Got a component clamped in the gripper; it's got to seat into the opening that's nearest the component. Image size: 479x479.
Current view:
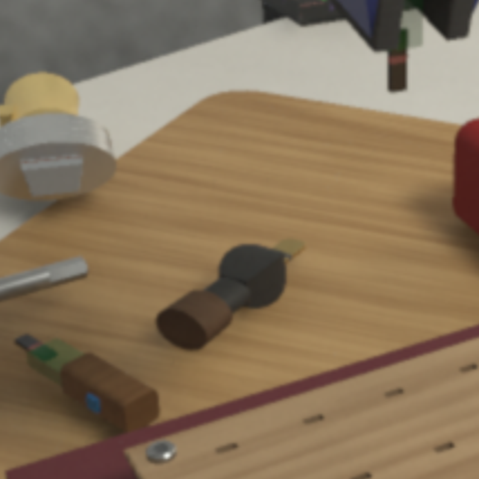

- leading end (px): (397, 90)
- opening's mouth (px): (393, 392)
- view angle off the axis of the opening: 54°
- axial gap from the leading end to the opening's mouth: 68.5 mm
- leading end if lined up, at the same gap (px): (394, 94)
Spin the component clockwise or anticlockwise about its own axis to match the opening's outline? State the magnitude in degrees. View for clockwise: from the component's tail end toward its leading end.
Can't tell exactly from this view: somewhere between 31° clockwise and 19° anticlockwise. I'd look again from closer, or from another side.
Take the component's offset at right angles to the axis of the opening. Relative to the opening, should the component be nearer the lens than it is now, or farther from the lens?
Nearer
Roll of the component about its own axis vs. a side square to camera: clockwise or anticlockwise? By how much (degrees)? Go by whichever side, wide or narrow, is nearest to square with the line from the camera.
Can't tell exactly from this view: probably between 3° clockwise and 47° anticlockwise. A closer look or another angle would help.
